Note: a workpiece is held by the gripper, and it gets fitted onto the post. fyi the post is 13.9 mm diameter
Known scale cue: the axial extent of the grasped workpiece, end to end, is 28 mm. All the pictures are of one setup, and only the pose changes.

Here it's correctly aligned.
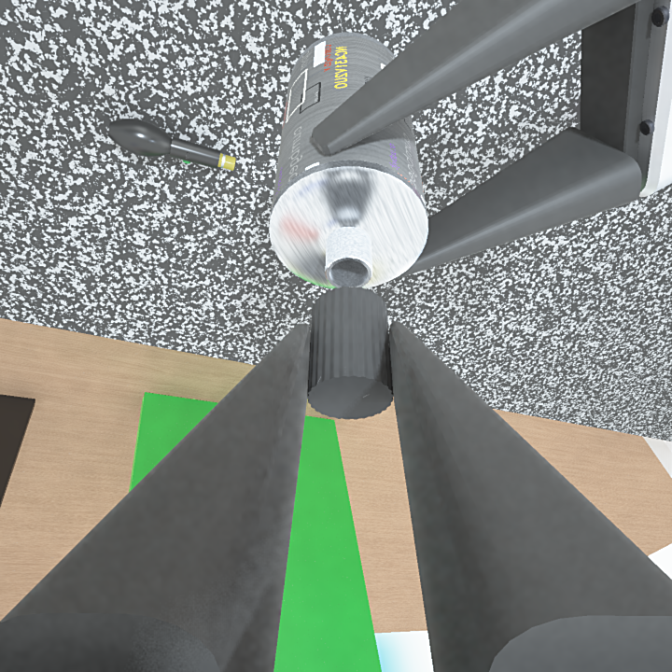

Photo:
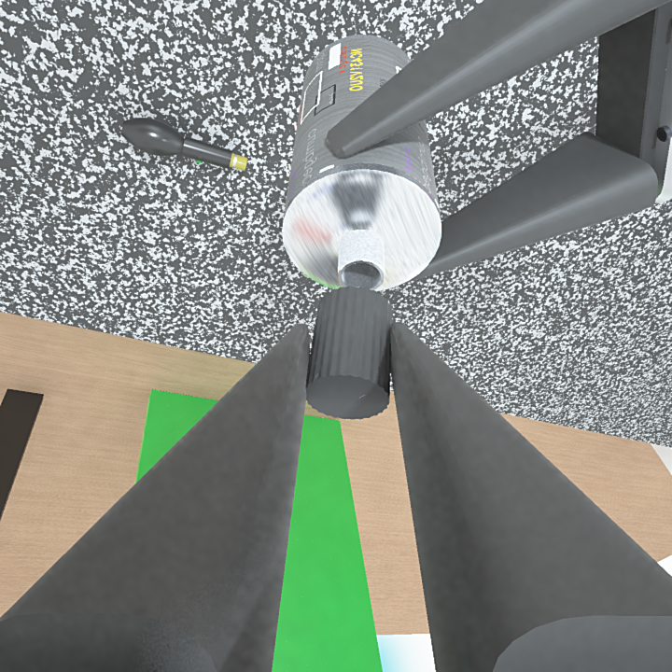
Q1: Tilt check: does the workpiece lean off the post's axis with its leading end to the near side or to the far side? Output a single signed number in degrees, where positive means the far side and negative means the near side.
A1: 0.4
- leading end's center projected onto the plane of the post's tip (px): (355, 276)
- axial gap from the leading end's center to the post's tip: 13.8 mm

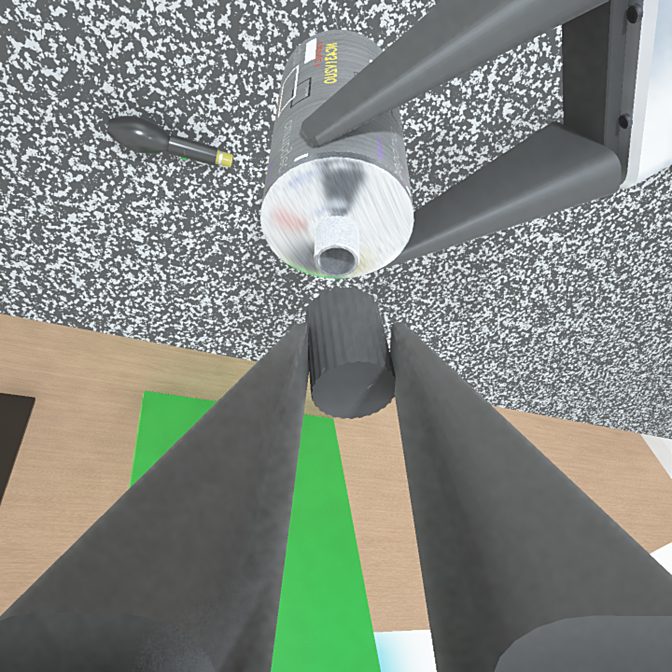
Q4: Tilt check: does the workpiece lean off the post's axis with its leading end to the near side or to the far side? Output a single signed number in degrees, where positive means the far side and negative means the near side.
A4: 9.5
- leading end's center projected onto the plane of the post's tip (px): (342, 261)
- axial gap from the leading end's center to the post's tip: 21.7 mm

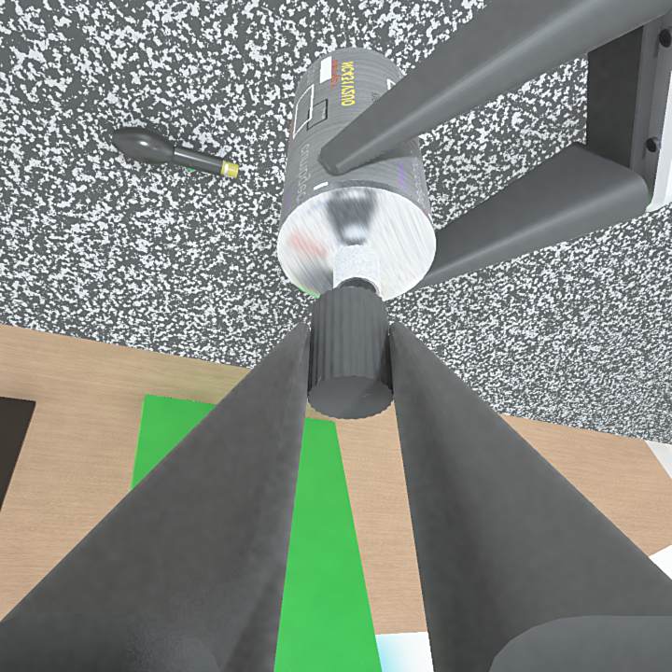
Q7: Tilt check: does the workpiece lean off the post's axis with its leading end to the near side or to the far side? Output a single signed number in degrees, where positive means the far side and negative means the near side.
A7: 0.3
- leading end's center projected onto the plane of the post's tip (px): (348, 284)
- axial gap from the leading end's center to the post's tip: 10.3 mm

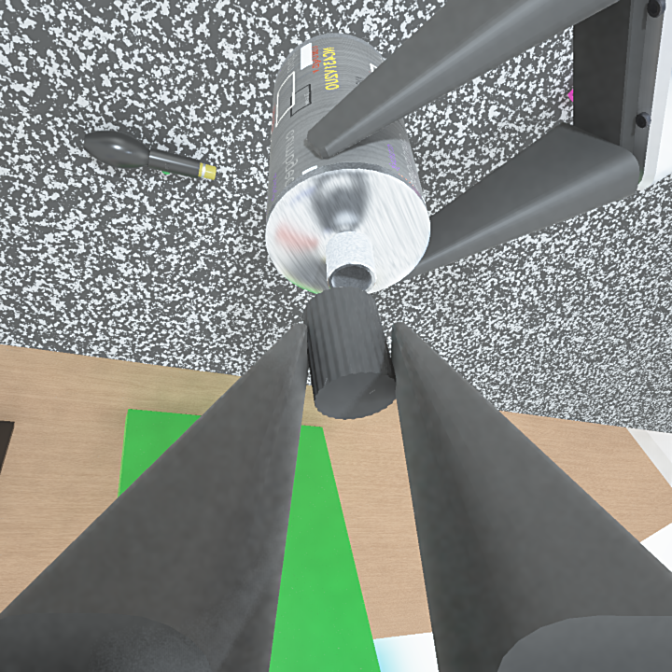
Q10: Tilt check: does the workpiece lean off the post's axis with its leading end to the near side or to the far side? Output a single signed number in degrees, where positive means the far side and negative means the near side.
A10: 0.8
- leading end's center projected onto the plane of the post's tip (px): (337, 289)
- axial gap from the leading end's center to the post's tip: 8.8 mm

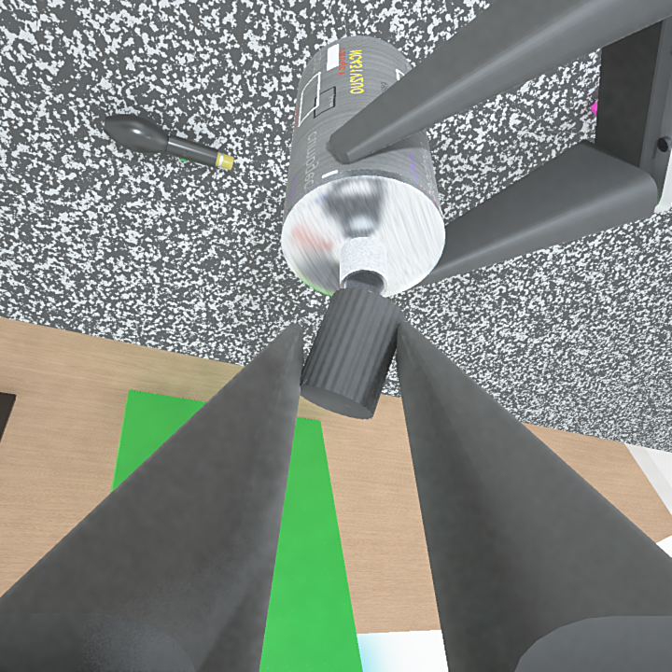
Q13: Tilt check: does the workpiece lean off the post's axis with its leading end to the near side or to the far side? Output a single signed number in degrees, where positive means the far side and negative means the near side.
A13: -14.0
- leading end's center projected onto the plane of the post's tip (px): (367, 282)
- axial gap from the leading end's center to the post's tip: 9.9 mm

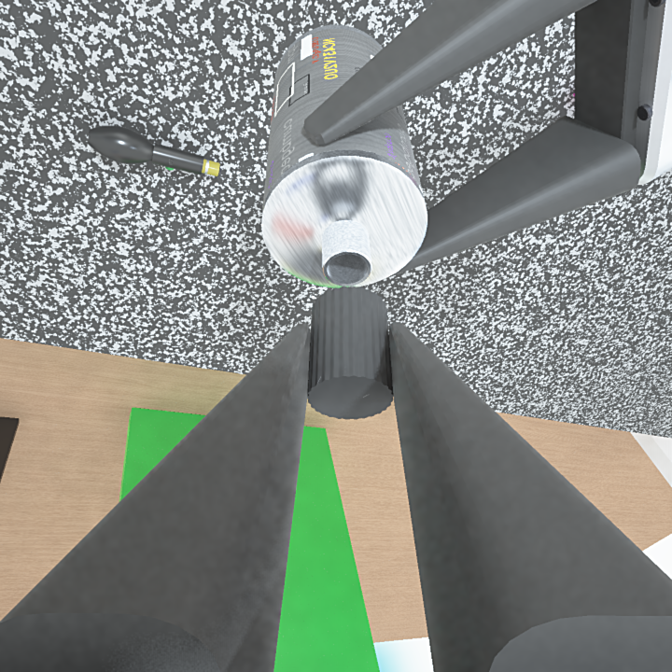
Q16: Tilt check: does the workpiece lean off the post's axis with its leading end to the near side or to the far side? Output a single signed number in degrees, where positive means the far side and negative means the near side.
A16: -0.8
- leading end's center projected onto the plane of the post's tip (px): (347, 284)
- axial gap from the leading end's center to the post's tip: 10.7 mm

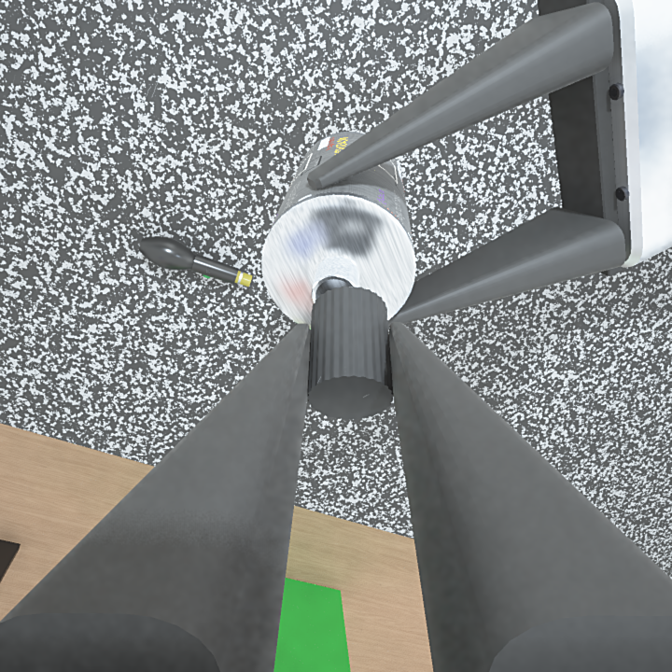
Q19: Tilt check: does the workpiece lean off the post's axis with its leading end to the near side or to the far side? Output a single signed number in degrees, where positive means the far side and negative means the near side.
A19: -18.4
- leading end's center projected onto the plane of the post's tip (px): (350, 294)
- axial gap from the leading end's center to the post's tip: 10.0 mm
